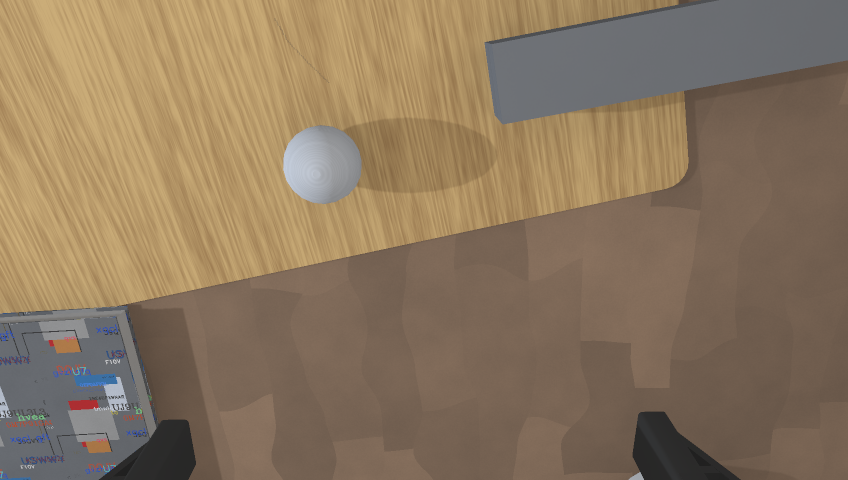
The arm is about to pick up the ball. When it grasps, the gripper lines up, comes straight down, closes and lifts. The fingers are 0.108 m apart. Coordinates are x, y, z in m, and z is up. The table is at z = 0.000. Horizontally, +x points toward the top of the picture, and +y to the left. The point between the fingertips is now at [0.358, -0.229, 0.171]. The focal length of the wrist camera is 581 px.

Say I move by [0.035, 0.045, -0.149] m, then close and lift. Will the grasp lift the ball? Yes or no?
Yes

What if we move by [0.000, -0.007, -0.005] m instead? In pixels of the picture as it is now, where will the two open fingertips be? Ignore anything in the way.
[228, 429] and [656, 422]

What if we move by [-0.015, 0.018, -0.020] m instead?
[163, 437] and [541, 431]

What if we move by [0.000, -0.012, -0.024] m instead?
[266, 384] and [646, 378]
